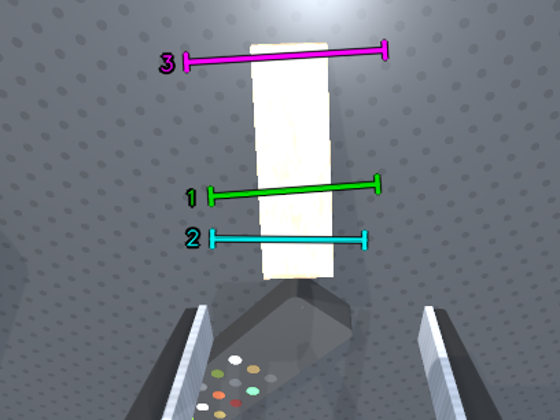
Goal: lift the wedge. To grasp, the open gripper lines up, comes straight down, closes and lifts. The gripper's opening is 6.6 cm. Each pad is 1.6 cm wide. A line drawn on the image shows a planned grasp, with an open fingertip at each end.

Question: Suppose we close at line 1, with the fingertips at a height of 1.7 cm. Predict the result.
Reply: It's held firmly, and lifts cleanly.
